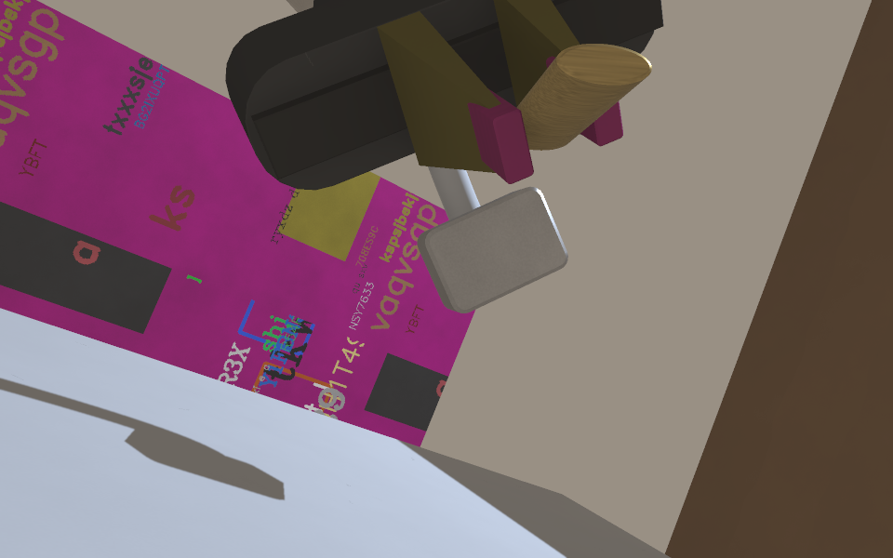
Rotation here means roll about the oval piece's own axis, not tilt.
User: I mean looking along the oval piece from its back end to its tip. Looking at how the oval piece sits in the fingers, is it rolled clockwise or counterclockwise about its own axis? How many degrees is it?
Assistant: 26° counterclockwise
